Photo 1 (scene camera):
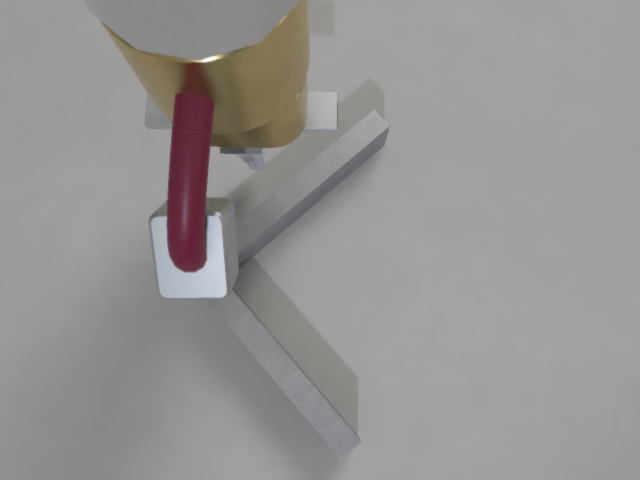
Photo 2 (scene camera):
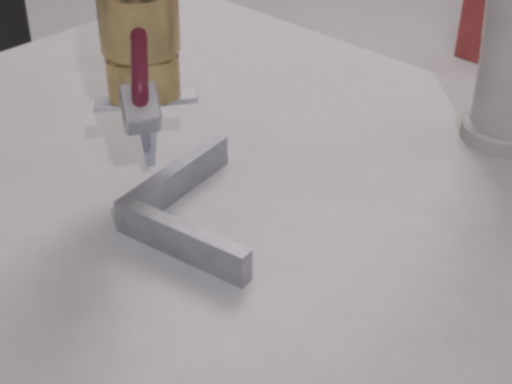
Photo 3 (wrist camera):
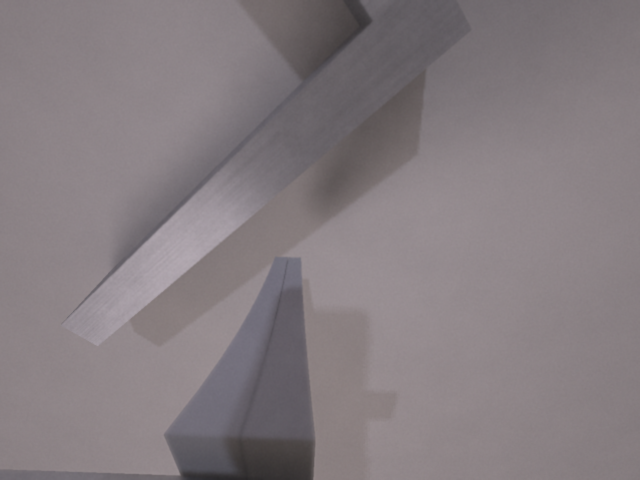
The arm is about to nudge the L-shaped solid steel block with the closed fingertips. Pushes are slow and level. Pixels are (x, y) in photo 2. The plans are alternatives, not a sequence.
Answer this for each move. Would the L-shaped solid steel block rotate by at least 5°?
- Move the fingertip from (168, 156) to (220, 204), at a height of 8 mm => Yes
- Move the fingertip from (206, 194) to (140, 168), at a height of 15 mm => Yes
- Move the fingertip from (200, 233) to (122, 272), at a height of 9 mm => Yes
